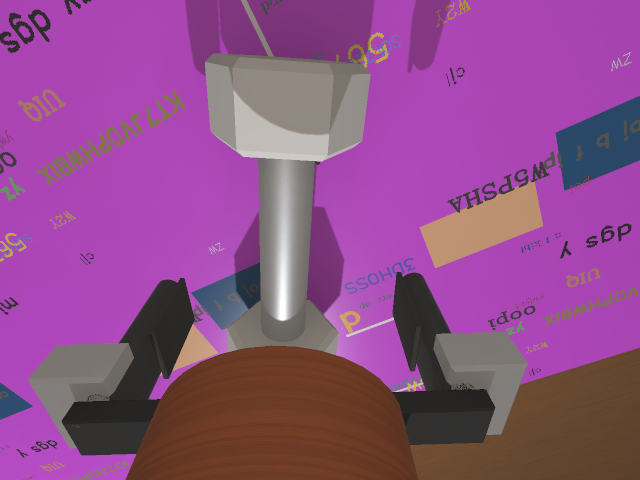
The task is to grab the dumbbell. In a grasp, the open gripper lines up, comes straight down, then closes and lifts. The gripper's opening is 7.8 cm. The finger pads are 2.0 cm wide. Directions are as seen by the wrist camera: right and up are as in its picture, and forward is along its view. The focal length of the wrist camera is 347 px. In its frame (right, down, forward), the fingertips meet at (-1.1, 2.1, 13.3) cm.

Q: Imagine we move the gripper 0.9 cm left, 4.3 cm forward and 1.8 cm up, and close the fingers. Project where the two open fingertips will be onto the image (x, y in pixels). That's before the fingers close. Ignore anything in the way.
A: (203, 248) and (357, 243)

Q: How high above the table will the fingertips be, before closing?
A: 2.0 cm

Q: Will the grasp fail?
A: No.

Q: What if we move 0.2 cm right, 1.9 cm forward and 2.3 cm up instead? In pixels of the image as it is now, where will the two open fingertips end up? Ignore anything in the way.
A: (210, 239) and (388, 234)

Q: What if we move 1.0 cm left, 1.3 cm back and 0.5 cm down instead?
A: (146, 320) and (372, 314)

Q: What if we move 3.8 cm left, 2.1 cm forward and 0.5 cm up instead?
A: (122, 279) and (298, 274)

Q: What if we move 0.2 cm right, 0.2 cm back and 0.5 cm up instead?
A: (193, 287) and (400, 281)

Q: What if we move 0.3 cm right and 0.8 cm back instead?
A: (190, 302) and (407, 296)

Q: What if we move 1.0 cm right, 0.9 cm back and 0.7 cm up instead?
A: (208, 283) and (427, 276)

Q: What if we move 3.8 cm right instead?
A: (289, 299) and (492, 293)
